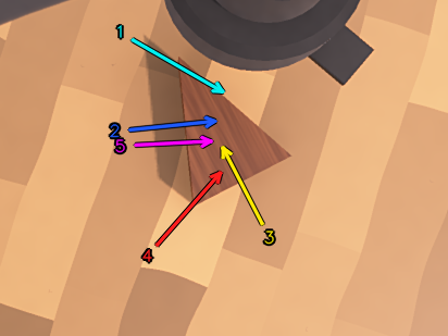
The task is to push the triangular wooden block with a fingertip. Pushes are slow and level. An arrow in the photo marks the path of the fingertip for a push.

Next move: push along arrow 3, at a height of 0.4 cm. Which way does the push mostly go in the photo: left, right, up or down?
up

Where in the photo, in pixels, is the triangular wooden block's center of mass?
(219, 140)

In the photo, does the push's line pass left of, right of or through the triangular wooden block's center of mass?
Through it

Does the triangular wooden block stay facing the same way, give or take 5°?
Yes
